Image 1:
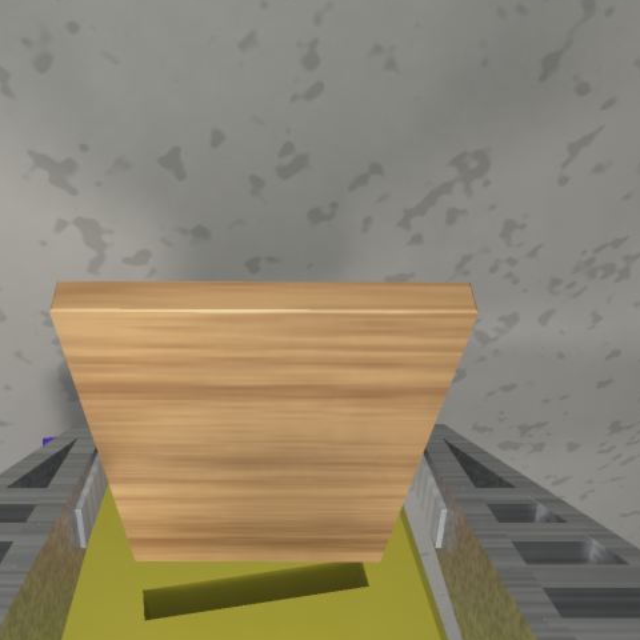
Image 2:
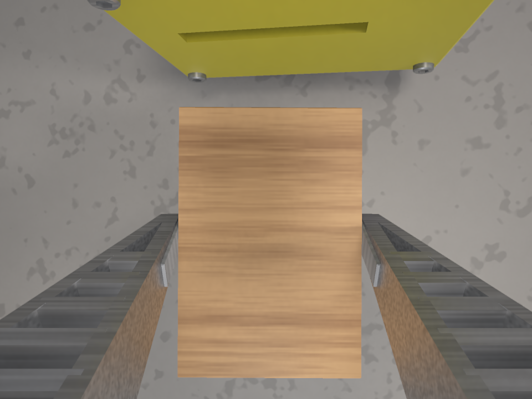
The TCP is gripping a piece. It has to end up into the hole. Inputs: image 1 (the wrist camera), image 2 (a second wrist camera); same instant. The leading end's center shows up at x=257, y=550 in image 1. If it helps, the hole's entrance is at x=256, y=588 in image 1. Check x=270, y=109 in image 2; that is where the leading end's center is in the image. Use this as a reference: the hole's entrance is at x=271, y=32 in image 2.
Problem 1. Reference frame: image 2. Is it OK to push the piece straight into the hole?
Not yet. Twist the piece 9 deg anticlockwise, as seen from its back end. Then slide it straight in.
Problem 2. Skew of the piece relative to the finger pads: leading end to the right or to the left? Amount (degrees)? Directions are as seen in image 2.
0 deg
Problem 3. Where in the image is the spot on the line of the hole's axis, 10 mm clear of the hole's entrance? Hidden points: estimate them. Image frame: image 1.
x=256, y=565
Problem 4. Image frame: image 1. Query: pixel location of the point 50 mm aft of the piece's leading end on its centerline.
x=262, y=356
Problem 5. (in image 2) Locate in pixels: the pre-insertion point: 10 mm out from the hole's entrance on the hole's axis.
x=271, y=78
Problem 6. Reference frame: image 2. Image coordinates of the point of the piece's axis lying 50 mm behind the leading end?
x=269, y=333
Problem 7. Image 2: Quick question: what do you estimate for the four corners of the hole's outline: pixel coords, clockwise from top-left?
x=177, y=33, x=368, y=21, x=366, y=32, x=186, y=42
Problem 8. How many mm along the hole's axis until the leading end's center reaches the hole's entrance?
17.0 mm
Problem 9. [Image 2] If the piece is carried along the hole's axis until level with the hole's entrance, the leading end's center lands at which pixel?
x=270, y=32
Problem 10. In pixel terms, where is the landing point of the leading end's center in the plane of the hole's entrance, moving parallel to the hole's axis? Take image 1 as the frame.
x=256, y=590
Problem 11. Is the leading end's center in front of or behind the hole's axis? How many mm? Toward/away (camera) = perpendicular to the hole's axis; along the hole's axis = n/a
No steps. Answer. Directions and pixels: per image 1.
In front, 0.5 mm
